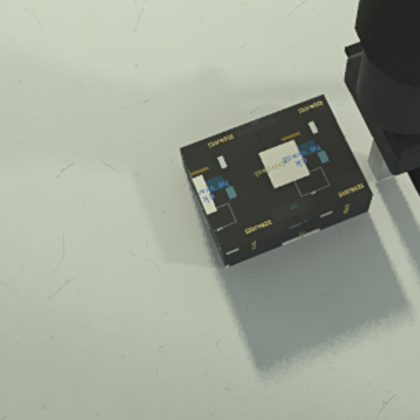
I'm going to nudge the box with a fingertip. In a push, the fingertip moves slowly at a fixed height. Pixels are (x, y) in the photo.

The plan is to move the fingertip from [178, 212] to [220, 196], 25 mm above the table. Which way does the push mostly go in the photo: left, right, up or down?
right

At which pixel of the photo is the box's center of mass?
[275, 180]

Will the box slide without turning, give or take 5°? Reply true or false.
true
